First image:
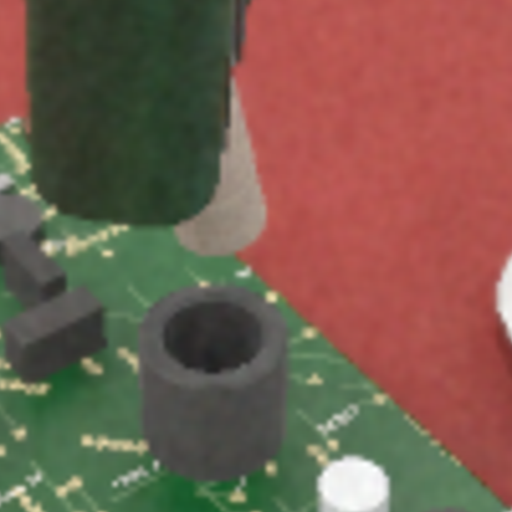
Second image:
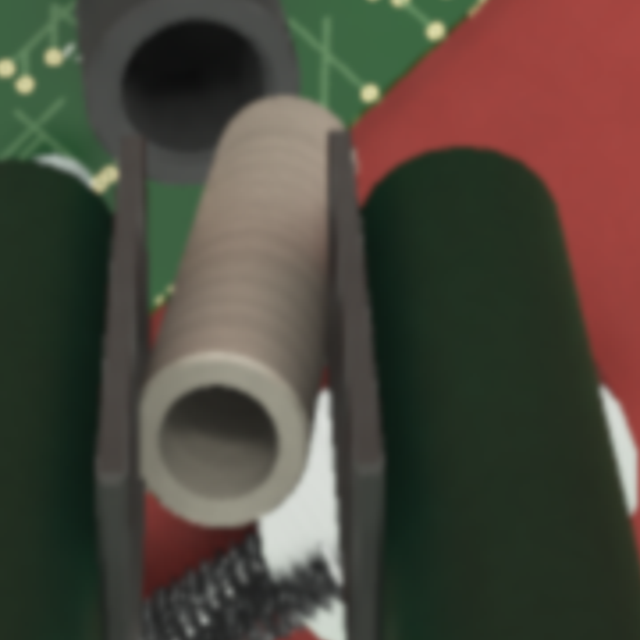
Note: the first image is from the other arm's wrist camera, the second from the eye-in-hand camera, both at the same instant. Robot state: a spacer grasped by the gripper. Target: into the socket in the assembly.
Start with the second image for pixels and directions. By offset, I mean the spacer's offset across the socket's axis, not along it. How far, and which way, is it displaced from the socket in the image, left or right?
4.4 mm right
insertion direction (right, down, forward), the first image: [-0.01, 0.80, 0.60]
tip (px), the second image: (286, 164)
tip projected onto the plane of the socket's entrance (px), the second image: (265, 85)
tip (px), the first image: (219, 217)
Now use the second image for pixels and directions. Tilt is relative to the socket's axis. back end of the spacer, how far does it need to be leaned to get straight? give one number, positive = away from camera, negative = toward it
+10°
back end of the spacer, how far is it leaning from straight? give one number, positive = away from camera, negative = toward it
-10°
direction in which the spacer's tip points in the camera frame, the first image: [0.15, 0.64, 0.75]
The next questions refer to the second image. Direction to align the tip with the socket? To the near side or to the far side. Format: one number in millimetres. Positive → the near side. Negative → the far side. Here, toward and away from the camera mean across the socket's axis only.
+0.9
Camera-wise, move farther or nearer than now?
Nearer
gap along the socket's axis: 9.5 mm
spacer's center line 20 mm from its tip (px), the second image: (247, 324)
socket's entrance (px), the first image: (213, 331)
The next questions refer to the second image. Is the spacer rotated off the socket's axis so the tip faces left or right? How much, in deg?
12° right
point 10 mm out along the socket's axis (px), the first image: (212, 247)
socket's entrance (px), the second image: (194, 91)
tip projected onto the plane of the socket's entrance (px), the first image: (220, 297)
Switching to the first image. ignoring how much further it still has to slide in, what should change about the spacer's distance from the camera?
make it closer
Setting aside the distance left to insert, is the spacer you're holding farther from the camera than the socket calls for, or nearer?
Farther
